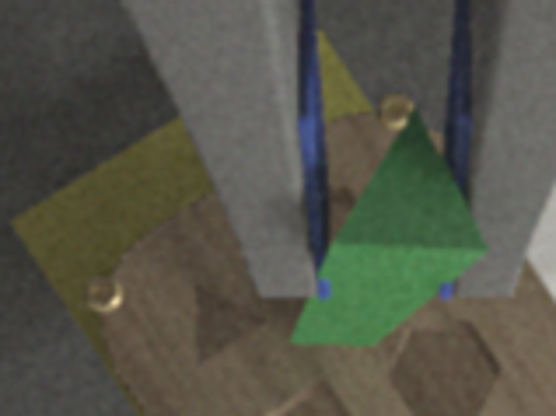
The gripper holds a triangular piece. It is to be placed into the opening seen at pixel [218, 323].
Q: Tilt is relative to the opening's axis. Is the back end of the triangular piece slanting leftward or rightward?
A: It slants rightward.

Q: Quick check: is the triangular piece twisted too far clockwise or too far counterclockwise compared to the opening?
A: clockwise

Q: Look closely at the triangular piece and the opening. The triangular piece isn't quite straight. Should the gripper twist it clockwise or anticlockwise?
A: anticlockwise

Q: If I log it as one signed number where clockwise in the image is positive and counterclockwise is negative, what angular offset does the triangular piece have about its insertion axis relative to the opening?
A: 34°

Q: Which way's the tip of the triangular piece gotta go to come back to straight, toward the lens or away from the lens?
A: Toward

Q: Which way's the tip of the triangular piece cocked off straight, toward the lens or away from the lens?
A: Away

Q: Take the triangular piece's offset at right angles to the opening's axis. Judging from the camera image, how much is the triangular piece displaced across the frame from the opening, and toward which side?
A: 19.3 mm toward the right

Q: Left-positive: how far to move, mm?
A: 19.3 mm
